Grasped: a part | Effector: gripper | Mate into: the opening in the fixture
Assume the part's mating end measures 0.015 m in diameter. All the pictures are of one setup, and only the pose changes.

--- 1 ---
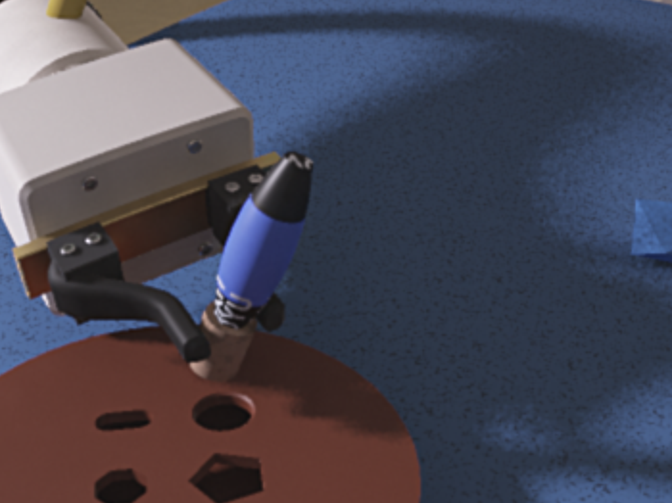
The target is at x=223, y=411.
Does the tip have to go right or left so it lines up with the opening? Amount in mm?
Right, 2.0 mm
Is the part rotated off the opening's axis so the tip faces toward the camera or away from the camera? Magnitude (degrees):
Away, 7°
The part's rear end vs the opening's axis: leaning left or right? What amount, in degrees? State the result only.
Right, 20°
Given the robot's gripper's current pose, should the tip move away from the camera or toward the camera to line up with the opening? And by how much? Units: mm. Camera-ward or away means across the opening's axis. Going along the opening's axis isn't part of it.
Toward, 6.6 mm
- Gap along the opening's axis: 12.2 mm

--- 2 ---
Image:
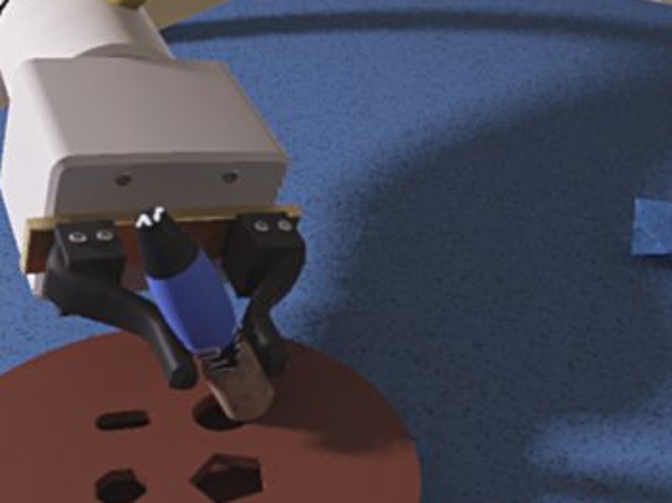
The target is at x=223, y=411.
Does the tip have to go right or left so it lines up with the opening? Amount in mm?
Left, 7.7 mm
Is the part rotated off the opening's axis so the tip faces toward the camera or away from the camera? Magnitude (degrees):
Away, 9°
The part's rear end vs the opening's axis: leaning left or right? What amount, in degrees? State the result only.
Left, 19°
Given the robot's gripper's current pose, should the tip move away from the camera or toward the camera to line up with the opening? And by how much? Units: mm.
Toward, 0.3 mm
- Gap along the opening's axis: 2.6 mm

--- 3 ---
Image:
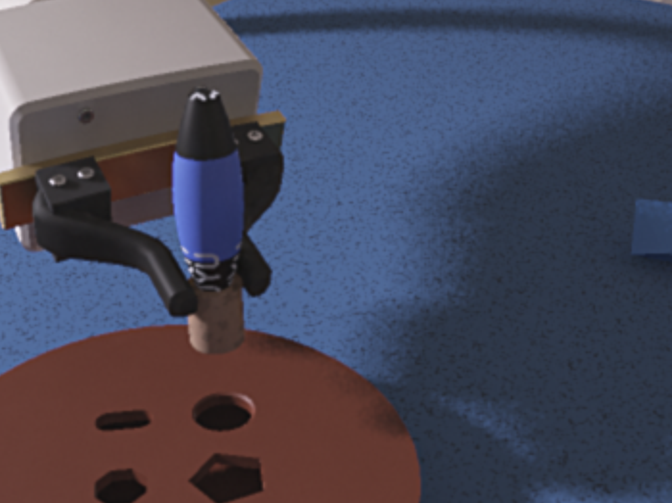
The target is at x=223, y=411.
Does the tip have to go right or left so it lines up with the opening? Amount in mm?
0.0 mm
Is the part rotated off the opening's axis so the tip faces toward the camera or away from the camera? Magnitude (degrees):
0°
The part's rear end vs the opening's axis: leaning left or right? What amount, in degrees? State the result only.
0°
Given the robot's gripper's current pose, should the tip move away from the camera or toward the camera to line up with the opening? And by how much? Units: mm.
0.0 mm
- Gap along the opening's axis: 24.7 mm

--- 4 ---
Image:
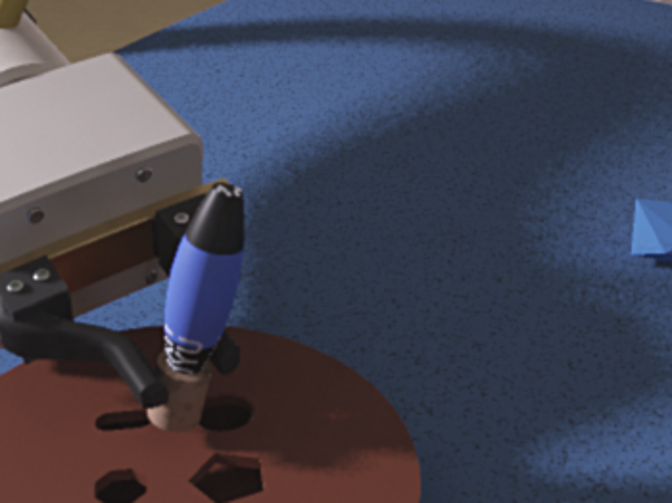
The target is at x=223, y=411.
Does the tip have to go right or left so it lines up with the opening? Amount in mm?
Right, 14.2 mm
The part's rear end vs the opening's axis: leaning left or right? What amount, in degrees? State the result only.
Right, 16°
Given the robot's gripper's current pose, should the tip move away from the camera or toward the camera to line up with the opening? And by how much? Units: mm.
Away, 7.1 mm
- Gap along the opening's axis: 5.7 mm

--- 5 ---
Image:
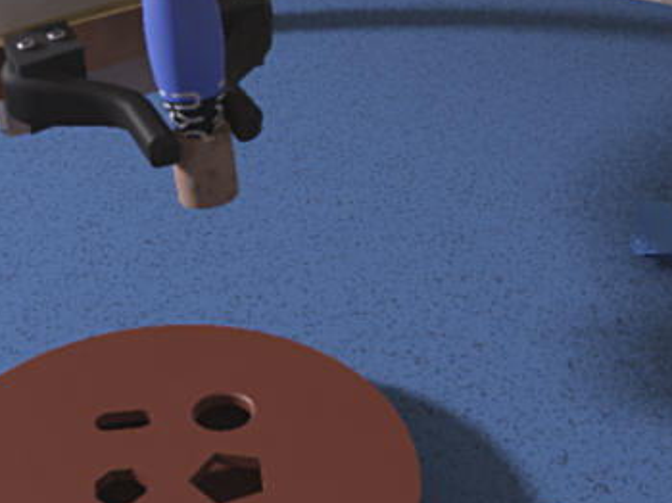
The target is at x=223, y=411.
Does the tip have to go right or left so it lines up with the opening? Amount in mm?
Left, 0.3 mm
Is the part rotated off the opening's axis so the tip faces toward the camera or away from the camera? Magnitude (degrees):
Away, 1°
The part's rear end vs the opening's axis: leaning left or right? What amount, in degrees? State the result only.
Left, 5°
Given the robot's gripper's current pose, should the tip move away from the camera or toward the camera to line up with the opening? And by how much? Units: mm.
Away, 0.1 mm
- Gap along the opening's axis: 67.3 mm

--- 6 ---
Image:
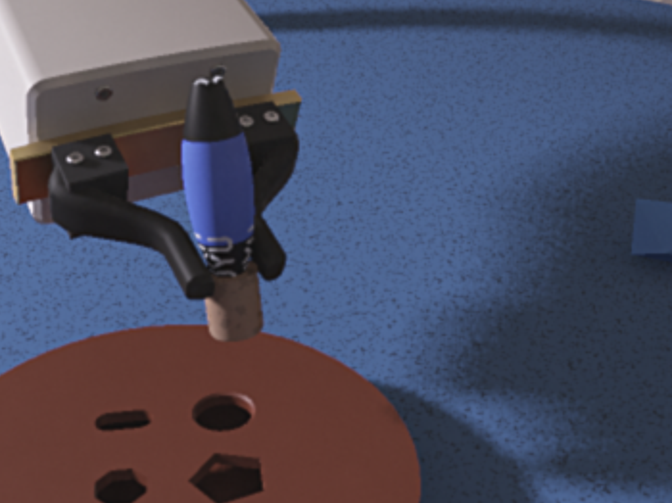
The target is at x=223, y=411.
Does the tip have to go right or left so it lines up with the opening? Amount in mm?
Left, 5.4 mm
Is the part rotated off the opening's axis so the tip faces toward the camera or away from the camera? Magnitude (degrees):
Toward, 5°
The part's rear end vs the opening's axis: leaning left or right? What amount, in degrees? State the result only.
Left, 4°
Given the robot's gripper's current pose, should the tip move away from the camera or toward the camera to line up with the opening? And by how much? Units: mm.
Toward, 2.0 mm
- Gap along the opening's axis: 26.4 mm

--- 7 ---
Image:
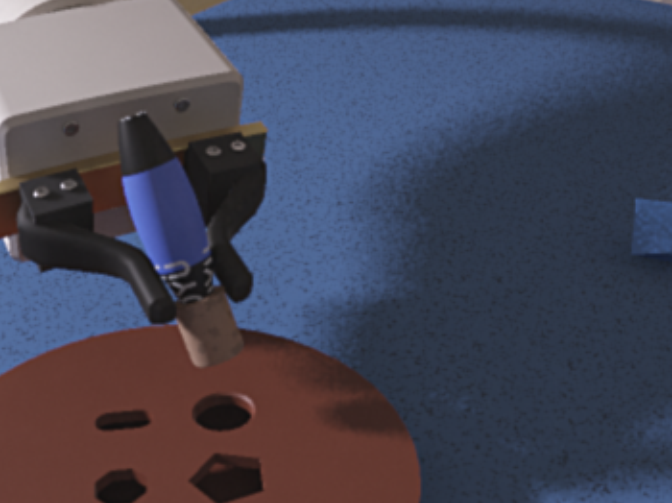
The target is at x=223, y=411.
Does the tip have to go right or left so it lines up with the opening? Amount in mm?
Left, 0.1 mm
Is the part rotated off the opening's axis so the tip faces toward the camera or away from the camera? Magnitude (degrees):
Toward, 15°
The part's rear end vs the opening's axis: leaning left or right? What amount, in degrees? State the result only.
Left, 16°
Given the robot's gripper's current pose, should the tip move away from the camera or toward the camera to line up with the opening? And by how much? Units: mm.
Away, 0.3 mm
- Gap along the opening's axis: 19.8 mm

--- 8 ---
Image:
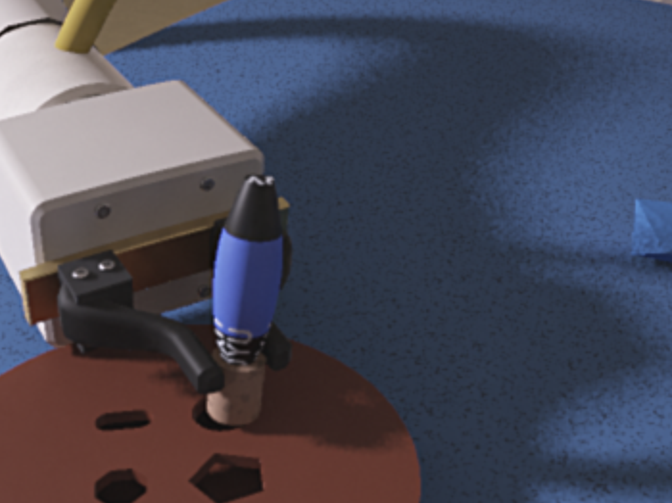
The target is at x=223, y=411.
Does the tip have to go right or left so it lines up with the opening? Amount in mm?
Left, 2.9 mm
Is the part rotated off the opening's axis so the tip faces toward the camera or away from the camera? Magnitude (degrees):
Toward, 4°
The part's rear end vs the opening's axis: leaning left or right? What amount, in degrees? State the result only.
Right, 8°
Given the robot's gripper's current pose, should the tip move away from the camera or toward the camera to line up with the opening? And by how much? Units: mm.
Away, 3.4 mm
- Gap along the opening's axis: 2.4 mm
